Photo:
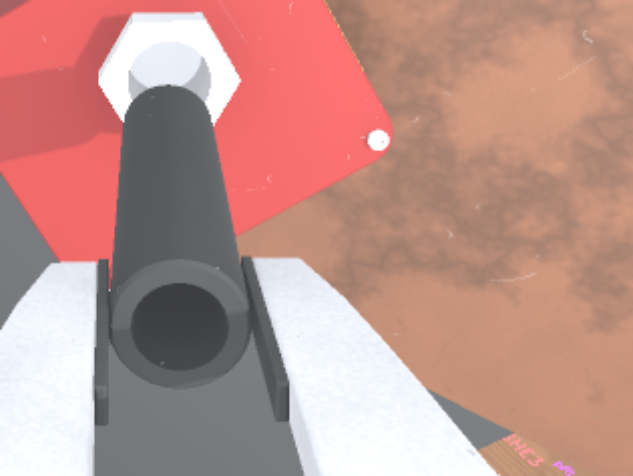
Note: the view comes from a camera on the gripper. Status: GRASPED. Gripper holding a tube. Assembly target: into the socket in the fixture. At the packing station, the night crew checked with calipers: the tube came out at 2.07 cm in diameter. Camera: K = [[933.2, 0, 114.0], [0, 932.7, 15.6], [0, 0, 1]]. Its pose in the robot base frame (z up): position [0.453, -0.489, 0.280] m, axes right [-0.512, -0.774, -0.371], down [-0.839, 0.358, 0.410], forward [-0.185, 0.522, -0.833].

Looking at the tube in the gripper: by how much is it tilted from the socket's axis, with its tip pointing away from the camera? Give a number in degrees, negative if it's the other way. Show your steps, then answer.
If it were straight, the tube would be seen about 20° from end-on
It's seen about 20° from end-on
Its tail end leans 20 - 20 = 0°
=> 0
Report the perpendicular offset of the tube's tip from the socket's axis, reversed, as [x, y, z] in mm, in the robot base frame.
[3.7, -3.5, -1.7]
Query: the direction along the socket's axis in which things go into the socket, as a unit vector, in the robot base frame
[0.00, 0.43, -0.90]
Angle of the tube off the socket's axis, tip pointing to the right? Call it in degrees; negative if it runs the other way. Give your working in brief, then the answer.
Tip at (167, 127)
50 mm back along its center line: (173, 223)
If it were straight, that would be at (183, 220)
The difference has a component of 10.0 px to the left
At about 5.61 px/mm, that's 10.0 / 5.61 = 1.8 mm
Its tail end leans asin(1.8 / 50) = 2° that way, so its tip points to the right
=> 2
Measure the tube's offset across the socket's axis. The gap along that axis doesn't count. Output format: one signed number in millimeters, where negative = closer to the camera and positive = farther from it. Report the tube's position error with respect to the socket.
4.8
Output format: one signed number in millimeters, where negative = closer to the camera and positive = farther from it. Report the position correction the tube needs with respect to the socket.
-4.8
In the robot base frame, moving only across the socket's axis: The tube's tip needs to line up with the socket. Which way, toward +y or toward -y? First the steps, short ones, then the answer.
Move to the right ≈ 2.4 mm, along [-0.35, -0.85, -0.41]
Move further from the camera ≈ -4.8 mm, along [-0.94, 0.31, 0.15]
y: 2.4 × -0.85 + -4.8 × 0.31 = -3.5 mm
=> -y
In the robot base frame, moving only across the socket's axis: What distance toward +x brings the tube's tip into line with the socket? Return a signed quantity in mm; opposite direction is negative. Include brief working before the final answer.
Move to the right ≈ 2.4 mm, along [-0.35, -0.85, -0.41]
Move further from the camera ≈ -4.8 mm, along [-0.94, 0.31, 0.15]
x: 2.4 × -0.35 + -4.8 × -0.94 = 3.7 mm
=> 3.7
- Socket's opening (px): (169, 81)
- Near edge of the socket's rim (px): (162, 41)
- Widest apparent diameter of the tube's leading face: 90 px
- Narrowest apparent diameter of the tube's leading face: 84 px
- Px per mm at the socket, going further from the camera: 3.8
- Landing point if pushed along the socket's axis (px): (163, 101)
